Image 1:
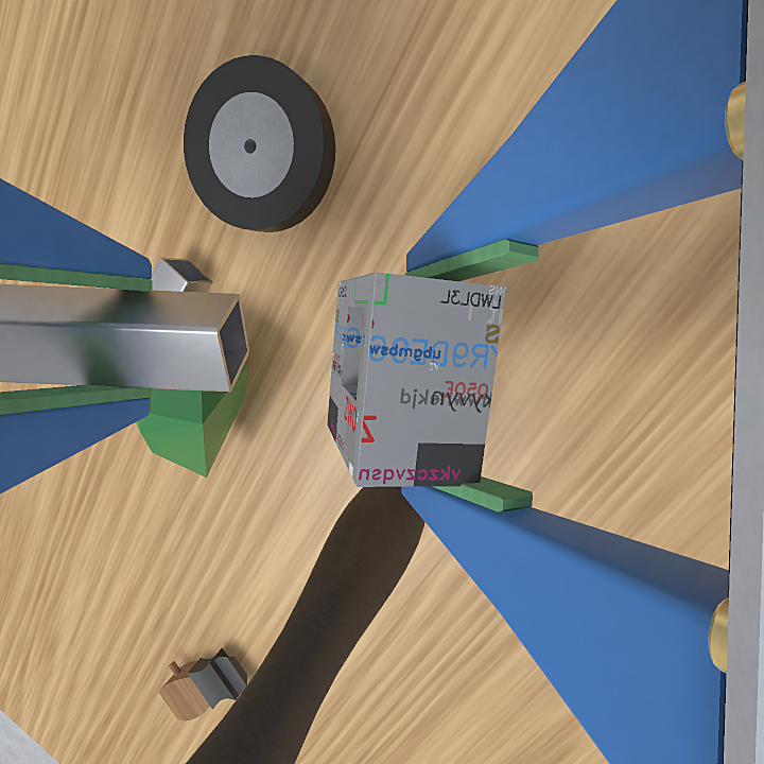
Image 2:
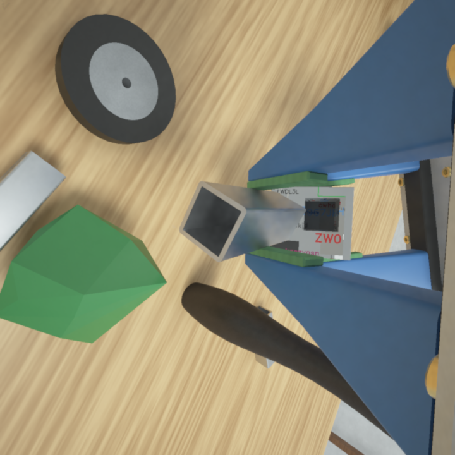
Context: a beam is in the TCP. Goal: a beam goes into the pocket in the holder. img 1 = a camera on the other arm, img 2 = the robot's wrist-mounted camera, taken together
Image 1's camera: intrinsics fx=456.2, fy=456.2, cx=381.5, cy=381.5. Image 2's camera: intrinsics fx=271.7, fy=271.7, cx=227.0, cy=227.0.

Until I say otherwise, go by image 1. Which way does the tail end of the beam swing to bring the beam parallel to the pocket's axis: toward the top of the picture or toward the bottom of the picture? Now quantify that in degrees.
up, 2°
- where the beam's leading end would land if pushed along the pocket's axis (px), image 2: [284, 216]
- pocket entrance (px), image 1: [351, 350]
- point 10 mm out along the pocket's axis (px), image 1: [295, 346]
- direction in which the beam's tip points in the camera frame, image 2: [0.51, -0.06, 0.86]

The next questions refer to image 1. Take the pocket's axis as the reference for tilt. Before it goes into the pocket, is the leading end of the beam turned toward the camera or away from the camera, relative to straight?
toward

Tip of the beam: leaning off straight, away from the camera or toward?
Toward
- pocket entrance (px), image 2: [321, 214]
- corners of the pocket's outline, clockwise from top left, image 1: [348, 306], [364, 307], [356, 401], [341, 384]
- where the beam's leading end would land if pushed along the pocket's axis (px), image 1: [337, 349]
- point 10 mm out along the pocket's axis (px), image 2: [322, 214]

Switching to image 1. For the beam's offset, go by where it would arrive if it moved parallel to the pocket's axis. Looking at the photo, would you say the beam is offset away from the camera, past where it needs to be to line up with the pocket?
Yes

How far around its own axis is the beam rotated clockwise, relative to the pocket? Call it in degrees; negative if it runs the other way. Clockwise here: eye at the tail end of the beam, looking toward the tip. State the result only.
28

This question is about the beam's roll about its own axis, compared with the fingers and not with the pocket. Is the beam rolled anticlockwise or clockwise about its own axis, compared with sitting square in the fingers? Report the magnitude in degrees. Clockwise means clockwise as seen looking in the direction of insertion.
clockwise, 28°
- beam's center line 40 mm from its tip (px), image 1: [38, 334]
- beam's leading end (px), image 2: [281, 216]
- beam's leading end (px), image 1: [234, 342]

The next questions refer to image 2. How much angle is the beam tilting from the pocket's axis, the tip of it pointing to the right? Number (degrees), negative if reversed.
15

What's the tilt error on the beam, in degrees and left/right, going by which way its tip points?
15° right
